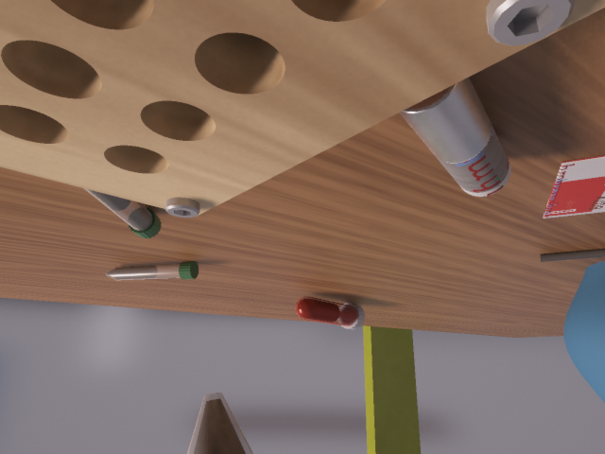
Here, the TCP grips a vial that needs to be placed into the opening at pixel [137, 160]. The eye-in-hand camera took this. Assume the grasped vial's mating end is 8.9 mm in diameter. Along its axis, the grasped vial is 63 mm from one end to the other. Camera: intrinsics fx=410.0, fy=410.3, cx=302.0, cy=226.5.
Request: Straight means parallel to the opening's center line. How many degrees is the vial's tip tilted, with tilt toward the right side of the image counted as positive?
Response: -9°
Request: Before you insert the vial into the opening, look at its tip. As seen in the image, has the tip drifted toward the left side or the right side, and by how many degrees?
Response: The left side, 9 degrees
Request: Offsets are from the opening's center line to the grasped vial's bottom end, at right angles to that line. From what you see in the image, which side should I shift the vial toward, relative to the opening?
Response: The left
